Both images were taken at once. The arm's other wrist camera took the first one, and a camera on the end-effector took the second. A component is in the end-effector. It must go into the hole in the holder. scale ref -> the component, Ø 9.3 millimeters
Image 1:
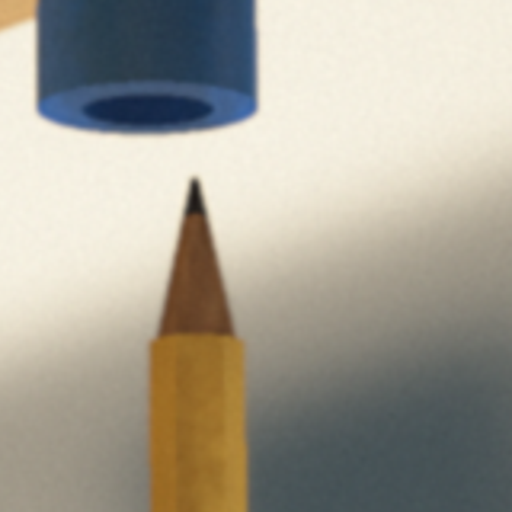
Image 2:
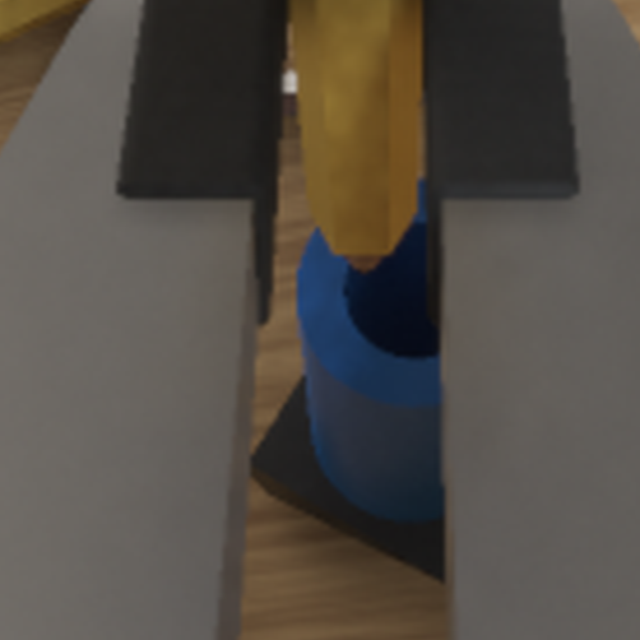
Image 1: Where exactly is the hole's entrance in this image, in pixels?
(147, 110)
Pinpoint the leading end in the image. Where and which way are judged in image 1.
(194, 177)
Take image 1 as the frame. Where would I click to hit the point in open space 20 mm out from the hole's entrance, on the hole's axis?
(148, 309)
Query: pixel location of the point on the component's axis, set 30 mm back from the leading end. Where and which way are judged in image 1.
(197, 483)
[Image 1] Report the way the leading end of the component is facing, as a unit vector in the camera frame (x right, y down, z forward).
[0.00, -0.98, 0.17]
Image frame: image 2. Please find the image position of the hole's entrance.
(414, 290)
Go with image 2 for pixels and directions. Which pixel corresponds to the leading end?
(364, 269)
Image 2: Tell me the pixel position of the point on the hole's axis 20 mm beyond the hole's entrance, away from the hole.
(417, 219)
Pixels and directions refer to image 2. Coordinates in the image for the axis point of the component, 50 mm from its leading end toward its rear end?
(357, 52)
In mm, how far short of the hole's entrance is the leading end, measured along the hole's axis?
6.9 mm
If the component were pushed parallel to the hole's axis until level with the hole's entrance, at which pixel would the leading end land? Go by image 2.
(365, 292)
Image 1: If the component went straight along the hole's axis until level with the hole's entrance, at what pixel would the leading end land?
(194, 110)
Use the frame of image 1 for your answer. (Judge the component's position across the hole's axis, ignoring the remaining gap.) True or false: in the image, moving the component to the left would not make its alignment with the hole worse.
True
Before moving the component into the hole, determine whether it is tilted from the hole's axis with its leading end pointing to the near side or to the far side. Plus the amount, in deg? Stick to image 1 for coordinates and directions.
0 degrees
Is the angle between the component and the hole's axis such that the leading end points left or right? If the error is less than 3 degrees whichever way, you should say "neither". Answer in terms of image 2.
neither
